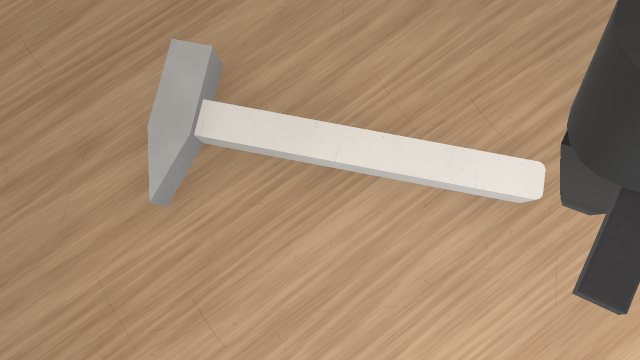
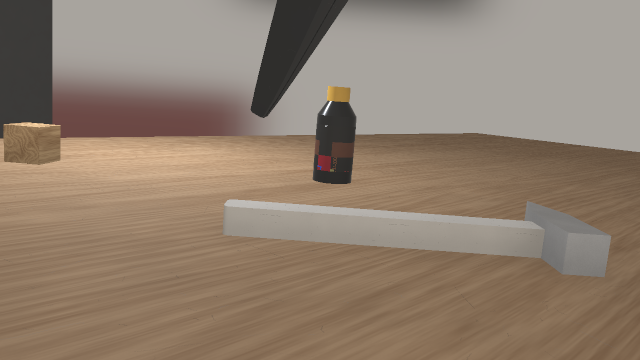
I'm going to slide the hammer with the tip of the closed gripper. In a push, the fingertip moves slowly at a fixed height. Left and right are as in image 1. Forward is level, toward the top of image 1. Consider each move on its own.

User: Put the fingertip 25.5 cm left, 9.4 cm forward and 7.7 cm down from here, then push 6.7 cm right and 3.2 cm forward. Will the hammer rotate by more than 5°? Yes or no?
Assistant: Yes

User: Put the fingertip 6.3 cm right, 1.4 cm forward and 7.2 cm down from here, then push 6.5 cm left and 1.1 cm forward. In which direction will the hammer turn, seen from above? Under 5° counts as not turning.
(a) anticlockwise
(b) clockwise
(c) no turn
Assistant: c

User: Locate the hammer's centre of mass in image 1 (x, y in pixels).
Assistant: (205, 116)

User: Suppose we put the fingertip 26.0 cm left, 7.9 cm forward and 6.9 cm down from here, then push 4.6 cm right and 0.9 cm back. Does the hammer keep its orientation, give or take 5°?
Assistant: Yes.

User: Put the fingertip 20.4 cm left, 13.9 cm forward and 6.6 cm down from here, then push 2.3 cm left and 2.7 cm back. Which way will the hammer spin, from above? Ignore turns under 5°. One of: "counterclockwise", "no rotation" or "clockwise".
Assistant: counterclockwise

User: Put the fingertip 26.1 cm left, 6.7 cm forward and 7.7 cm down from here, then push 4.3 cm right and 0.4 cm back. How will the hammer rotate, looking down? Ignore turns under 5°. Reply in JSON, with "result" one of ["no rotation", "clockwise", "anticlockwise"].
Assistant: {"result": "anticlockwise"}

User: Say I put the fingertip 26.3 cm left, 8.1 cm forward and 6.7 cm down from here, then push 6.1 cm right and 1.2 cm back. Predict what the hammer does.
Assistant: It slides along with almost no turn.
